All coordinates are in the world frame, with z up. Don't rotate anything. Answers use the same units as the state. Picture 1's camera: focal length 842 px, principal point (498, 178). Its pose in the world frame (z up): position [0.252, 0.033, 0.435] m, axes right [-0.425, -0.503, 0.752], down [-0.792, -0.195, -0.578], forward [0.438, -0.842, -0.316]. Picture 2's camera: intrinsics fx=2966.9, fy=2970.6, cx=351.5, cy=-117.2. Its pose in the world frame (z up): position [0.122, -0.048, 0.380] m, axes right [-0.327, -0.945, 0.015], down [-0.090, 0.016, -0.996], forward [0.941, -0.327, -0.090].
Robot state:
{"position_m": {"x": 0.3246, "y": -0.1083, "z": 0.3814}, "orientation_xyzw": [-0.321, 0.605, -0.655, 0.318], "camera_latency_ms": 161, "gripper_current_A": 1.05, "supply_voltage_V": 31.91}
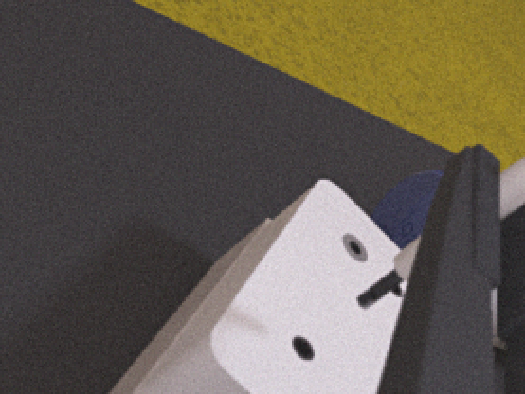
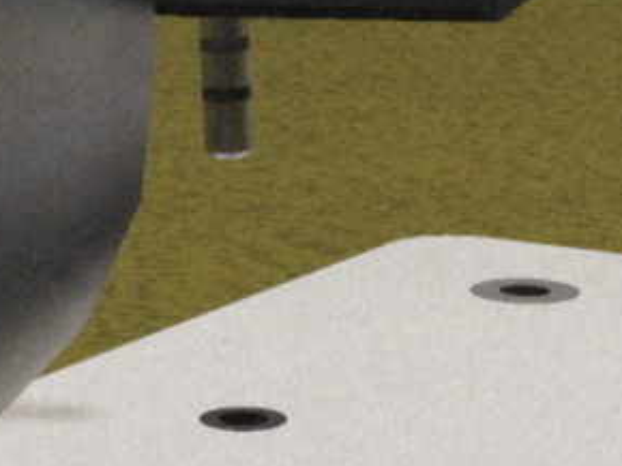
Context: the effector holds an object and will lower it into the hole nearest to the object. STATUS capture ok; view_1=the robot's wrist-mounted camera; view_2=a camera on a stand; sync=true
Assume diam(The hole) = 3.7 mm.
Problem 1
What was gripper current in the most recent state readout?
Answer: 1.05 A
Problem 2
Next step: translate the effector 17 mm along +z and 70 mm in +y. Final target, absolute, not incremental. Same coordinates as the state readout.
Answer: {"x": 0.3246, "y": -0.0383, "z": 0.3984}
